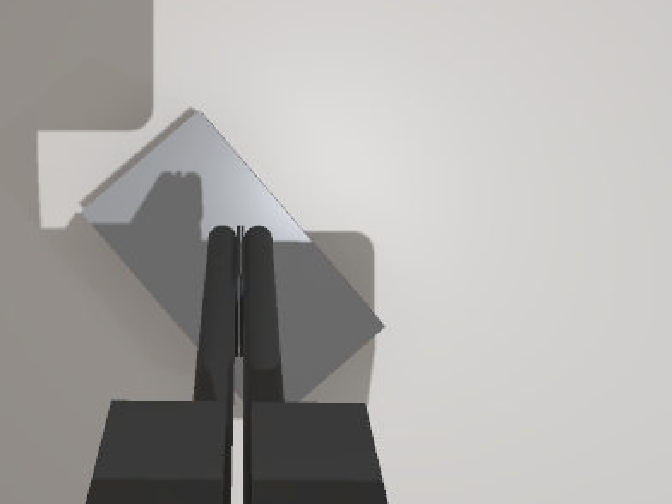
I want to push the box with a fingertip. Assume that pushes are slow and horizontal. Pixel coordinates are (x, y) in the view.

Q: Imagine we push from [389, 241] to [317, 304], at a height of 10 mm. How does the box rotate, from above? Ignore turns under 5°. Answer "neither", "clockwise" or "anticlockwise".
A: clockwise
